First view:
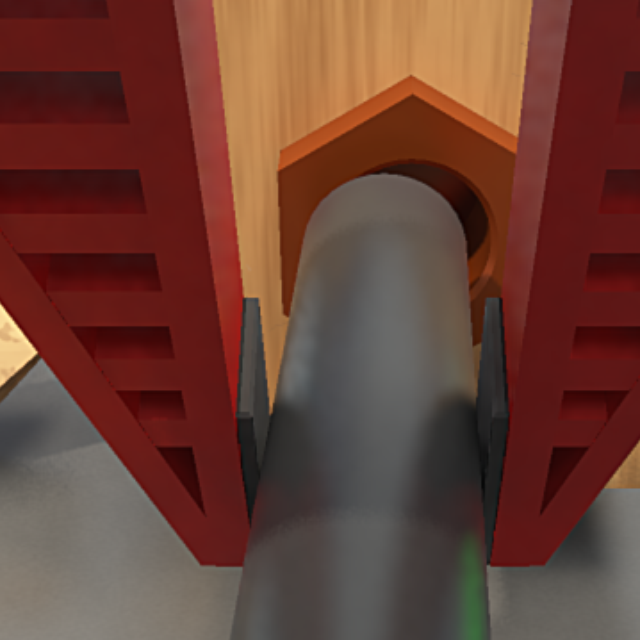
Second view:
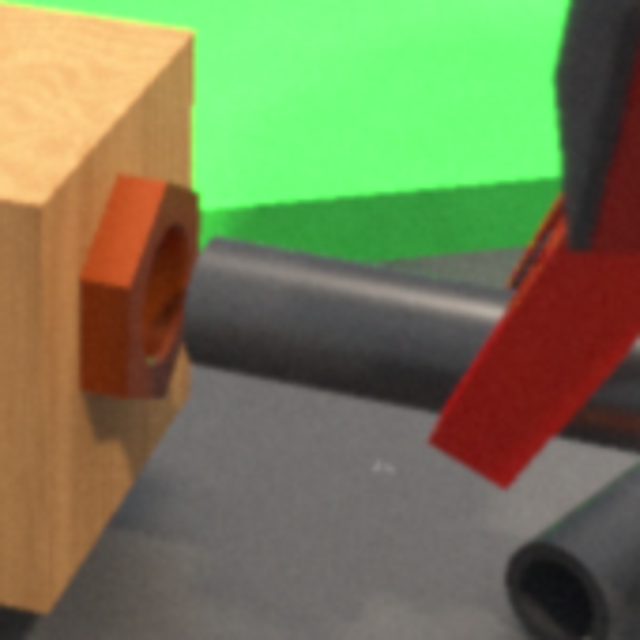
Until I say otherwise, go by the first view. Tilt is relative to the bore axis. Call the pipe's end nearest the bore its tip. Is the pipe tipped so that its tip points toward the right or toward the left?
Its tip points toward the right.
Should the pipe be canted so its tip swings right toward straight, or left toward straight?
Left
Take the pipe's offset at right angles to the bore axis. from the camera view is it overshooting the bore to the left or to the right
to the left
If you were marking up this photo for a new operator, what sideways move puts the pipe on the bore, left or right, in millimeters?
Right, 2.7 mm
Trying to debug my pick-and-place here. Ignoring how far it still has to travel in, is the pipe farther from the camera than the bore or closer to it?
Closer
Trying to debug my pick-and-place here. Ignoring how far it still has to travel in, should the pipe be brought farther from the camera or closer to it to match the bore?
Farther
